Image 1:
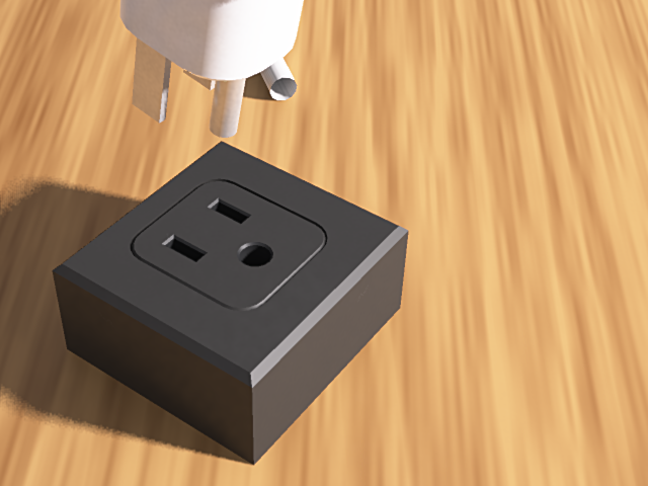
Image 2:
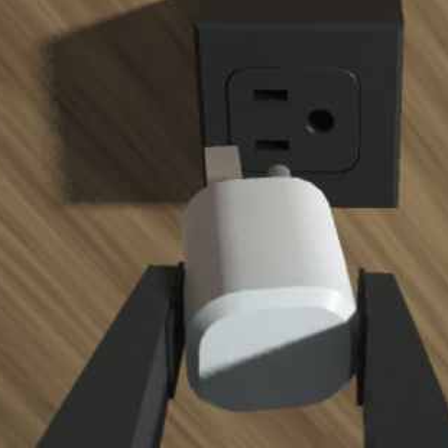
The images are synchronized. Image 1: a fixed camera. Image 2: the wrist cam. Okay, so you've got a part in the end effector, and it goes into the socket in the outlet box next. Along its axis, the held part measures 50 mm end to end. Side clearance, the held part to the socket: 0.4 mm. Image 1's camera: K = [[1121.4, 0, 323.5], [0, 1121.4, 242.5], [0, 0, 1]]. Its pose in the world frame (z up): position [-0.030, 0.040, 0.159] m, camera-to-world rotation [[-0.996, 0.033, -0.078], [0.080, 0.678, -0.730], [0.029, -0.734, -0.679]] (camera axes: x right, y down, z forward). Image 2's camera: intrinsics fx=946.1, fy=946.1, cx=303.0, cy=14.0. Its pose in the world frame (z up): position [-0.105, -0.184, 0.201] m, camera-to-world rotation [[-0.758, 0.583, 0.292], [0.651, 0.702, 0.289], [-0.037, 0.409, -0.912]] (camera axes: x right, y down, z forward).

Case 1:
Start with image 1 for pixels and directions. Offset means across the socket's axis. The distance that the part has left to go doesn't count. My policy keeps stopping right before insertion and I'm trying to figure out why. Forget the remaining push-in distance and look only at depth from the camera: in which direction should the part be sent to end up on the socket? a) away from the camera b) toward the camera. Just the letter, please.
b

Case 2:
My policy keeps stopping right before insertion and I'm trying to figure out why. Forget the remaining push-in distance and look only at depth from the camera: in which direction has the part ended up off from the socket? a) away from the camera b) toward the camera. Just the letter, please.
a

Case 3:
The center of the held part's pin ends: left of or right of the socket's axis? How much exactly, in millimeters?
Left, 4.6 mm

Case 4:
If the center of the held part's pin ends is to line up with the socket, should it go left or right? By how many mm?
Right, 4.6 mm

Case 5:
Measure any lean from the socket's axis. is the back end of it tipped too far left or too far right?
right

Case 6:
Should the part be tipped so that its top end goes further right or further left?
left

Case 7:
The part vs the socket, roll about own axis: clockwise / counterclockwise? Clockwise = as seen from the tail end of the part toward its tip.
Clockwise

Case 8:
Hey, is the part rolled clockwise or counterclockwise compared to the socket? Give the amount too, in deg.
Clockwise, 1.9°

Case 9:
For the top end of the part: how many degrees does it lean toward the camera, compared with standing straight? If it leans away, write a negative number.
+5.8°

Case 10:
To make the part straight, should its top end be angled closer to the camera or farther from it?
It should be angled farther from the camera.

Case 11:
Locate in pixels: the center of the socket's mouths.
[229, 240]

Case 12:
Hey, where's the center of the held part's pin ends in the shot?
[196, 112]

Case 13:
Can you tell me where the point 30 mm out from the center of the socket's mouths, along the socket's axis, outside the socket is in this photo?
[224, 104]

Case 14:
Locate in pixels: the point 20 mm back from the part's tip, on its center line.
[209, 16]

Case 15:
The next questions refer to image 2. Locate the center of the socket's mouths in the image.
[293, 121]

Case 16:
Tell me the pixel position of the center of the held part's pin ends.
[247, 175]

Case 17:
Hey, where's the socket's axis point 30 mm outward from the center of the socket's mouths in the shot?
[286, 202]

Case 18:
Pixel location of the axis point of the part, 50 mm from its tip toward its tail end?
[275, 359]

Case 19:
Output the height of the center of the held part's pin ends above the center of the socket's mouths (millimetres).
23.9 mm

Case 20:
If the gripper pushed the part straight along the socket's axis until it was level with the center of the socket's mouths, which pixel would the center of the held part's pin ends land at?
[257, 113]

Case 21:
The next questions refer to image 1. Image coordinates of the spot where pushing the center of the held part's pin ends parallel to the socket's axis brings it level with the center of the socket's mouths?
[203, 217]

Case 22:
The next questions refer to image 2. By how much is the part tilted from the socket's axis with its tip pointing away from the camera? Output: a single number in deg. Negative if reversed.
+2.4
